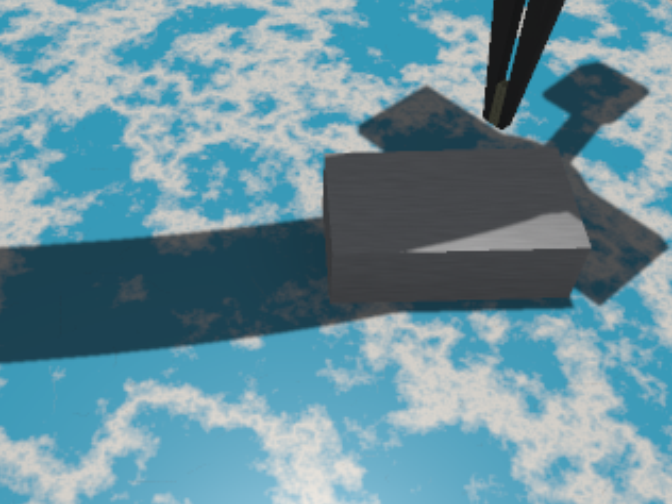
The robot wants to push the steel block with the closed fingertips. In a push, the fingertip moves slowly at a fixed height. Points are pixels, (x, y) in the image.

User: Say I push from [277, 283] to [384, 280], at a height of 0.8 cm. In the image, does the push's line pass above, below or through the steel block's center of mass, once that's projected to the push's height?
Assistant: Below it

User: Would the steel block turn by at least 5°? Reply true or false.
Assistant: true
